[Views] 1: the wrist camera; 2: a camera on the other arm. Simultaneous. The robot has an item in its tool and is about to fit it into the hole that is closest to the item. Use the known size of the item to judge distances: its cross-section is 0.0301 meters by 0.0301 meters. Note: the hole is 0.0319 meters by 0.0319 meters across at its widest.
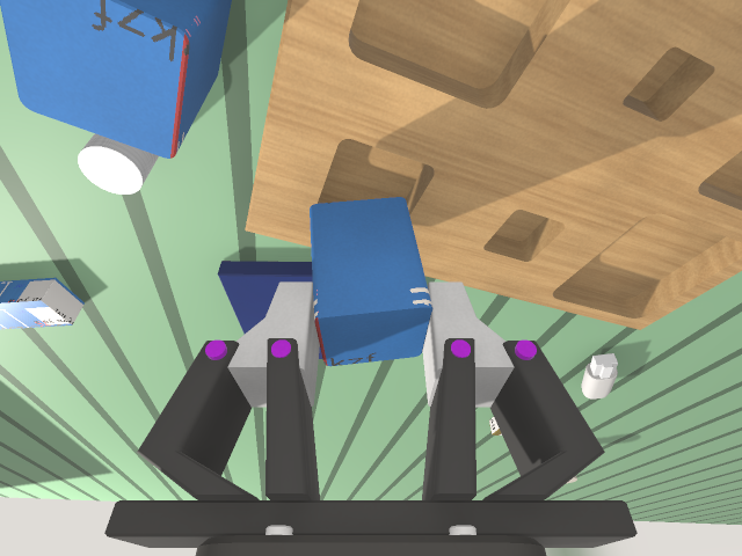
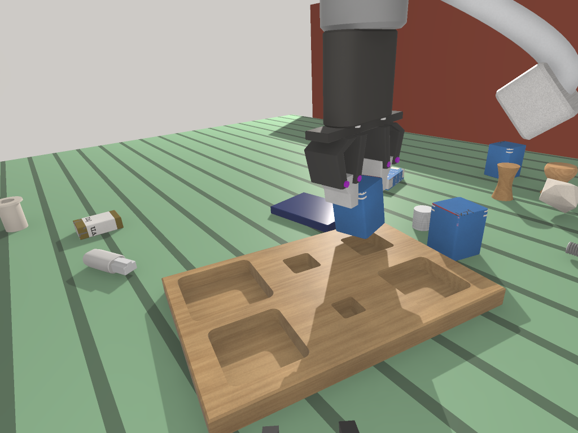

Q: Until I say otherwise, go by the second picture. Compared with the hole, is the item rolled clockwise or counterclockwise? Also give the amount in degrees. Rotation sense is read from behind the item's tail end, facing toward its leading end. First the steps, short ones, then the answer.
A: Across its leading end, its midline runs from [345, 223] to [376, 230]
Matched to the hole, that would run from [350, 220] to [371, 233]
So it's rolled about 21° counterclockwise
Answer: counterclockwise, 21 degrees
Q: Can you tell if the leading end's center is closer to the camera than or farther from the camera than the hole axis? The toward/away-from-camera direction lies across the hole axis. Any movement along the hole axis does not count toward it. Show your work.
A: The second picture: leading end at [360, 226], hole at [366, 242]
The first picture: leading end at [359, 232], hole at [372, 191]
Let g be the gap along the axis, d the offset away from the second picture's camera, and s the offset to the right in the second picture
s ≈ -5.6 mm
In the second picture it looks 12.8 mm out along the axis: 0.88 g + 0.47 d = 12.8
In the first picture it looks -4.6 mm across the axis (right is positive): -0.86 d - 0.51 s = -4.6
Solving: g = 9.9 mm, d = 8.7 mm
Answer: farther
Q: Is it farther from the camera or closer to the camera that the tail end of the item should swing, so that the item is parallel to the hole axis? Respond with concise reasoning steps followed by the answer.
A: If it were straight, the item would be seen about 64° from end-on
It's seen about 60° from end-on
Its tail end leans 64 - 60 = 4° closer to the camera, so its leading end points farther from the camera
Answer: farther
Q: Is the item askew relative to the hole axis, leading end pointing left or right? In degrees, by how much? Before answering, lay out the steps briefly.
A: Leading end at [360, 226]
20 mm back along its center line: [358, 205]
If it were straight, that would be at [361, 204]
The difference has a component of 2.8 px left
At about 1.27 px/mm, that's 2.8 / 1.27 = 2.2 mm
Its tail end leans asin(2.2 / 20) = 6° that way, so its leading end points right
Answer: right, 6 degrees
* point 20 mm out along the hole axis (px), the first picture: [372, 234]
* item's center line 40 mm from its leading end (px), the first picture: [374, 339]
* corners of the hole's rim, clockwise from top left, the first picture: [341, 135], [438, 168], [397, 235], [313, 212]
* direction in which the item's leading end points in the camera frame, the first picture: [-0.12, -0.80, 0.58]
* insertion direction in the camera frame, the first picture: [0.00, -0.78, 0.63]
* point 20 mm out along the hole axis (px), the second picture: [367, 220]
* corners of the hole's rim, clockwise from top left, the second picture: [339, 239], [370, 230], [395, 245], [362, 256]
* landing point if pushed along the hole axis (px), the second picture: [360, 237]
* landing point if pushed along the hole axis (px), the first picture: [359, 212]
